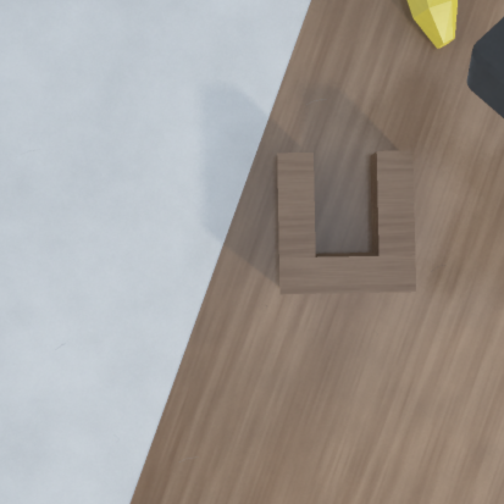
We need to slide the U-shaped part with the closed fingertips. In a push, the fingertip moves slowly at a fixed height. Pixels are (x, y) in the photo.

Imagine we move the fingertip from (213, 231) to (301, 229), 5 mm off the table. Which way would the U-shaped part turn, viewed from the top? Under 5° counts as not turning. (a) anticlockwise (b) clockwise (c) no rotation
c
